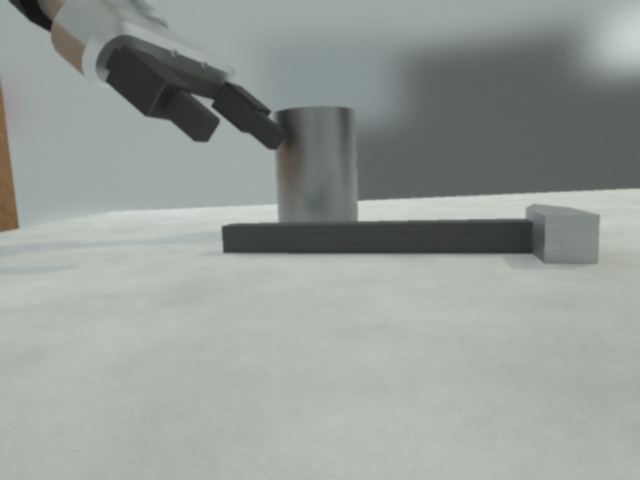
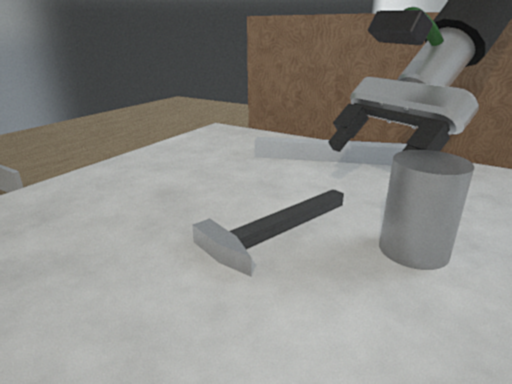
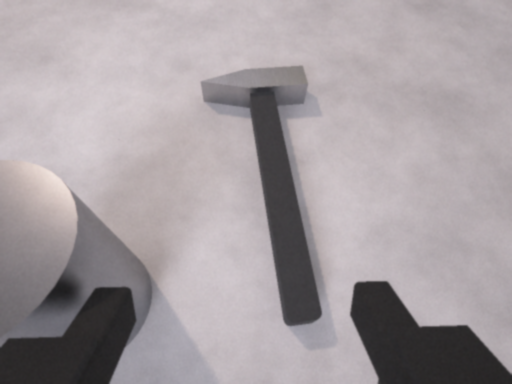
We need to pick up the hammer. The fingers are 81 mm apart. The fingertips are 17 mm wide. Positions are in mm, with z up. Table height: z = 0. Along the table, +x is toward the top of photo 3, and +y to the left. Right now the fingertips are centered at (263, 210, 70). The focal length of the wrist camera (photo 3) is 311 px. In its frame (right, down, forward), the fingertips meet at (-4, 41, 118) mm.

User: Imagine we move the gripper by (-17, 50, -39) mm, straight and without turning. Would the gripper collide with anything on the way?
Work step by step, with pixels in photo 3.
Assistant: Path of the gripper's tip: (244, 299) to (134, 355)
Height above the table: 70 mm to 31 mm
After 3 mm, a finger hits the solid steel cylinder at (61, 309).
Answer: Yes

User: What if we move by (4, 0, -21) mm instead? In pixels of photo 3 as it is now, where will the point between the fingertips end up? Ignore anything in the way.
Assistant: (244, 299)

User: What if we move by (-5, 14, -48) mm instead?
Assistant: (217, 327)

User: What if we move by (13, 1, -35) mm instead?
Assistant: (243, 286)

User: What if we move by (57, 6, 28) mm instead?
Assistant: (232, 132)

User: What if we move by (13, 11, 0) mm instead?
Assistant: (216, 264)

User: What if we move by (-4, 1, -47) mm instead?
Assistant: (241, 324)

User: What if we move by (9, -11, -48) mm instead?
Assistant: (265, 298)

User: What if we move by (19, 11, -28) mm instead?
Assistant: (222, 269)
